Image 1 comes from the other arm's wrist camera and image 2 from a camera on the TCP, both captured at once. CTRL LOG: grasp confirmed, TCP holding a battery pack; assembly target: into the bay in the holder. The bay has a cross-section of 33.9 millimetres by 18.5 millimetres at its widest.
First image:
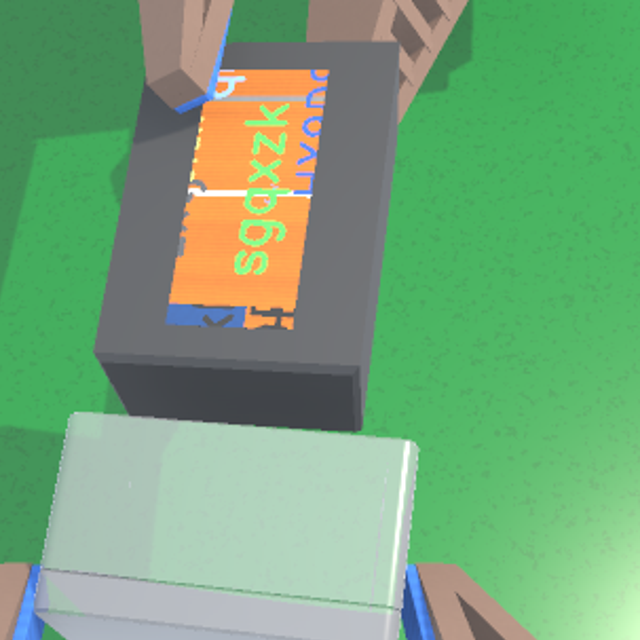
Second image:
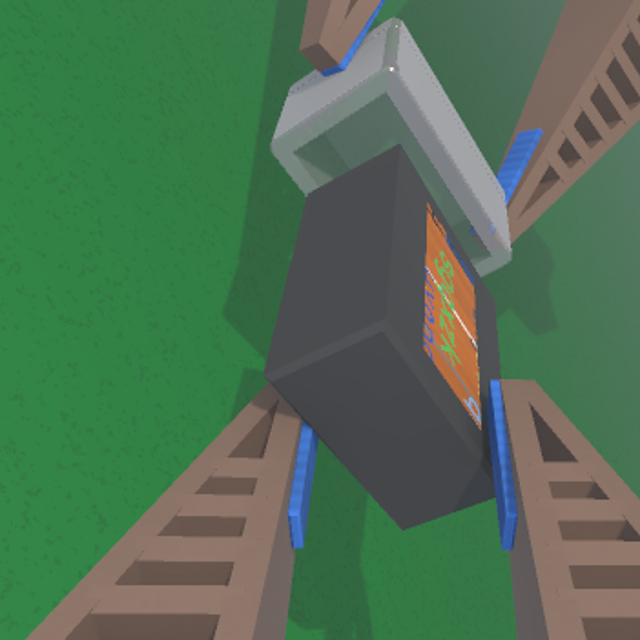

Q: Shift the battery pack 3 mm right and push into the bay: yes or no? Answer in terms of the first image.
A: No. Roll the battery pack 3° counterclockwise, as seen from its rear end. Then make that move, and push it straight in.
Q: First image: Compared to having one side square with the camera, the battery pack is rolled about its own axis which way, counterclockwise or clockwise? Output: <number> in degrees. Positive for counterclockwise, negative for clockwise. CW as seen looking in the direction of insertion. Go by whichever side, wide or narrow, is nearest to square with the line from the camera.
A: -13
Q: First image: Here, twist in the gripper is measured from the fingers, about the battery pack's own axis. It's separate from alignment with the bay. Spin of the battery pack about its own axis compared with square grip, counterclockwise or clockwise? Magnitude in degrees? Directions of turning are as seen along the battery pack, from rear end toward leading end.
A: counterclockwise, 31°
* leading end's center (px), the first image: (232, 398)
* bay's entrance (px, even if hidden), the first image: (248, 467)
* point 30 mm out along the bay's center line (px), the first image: (279, 254)
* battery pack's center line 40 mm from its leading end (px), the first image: (273, 128)
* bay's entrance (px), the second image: (396, 206)
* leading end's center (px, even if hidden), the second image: (406, 247)
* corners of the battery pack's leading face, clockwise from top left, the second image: (315, 193), (398, 147), (488, 297), (412, 331)
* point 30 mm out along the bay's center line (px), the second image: (388, 307)
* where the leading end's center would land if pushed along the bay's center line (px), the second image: (407, 220)
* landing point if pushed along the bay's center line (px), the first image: (222, 464)
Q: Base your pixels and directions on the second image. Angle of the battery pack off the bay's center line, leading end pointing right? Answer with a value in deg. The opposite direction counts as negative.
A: 0
